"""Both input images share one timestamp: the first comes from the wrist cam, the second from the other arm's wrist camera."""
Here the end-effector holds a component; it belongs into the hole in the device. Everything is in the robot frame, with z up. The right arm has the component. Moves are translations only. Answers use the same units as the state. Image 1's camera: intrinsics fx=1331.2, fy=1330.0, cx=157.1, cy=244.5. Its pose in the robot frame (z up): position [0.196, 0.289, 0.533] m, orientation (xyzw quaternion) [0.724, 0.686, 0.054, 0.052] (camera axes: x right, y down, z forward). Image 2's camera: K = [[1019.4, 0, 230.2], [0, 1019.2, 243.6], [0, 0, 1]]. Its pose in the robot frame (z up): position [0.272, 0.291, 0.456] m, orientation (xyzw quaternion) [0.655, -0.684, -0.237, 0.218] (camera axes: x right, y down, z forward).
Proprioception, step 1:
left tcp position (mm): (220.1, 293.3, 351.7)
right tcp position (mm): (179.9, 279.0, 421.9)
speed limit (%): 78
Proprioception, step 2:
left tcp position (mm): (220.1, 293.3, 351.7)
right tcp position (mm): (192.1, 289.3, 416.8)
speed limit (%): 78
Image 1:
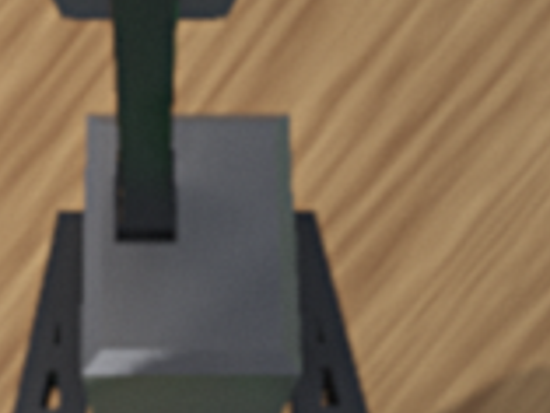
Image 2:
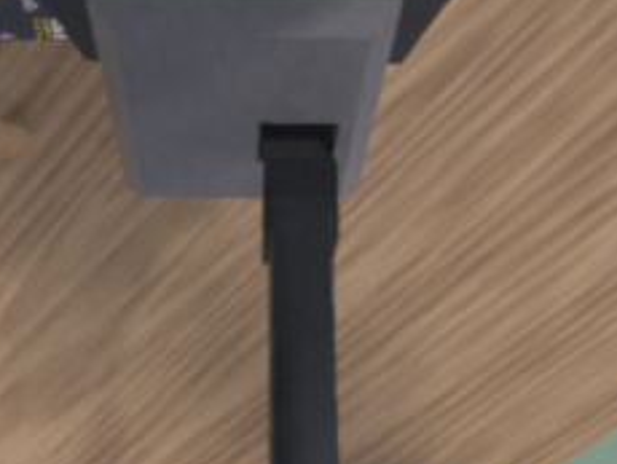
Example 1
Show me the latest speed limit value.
78%

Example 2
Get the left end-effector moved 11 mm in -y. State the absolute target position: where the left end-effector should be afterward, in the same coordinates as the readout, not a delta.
(220.1, 282.3, 351.7)

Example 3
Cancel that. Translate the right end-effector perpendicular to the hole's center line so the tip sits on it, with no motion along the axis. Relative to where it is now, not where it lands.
(0.0, 0.1, 0.0)
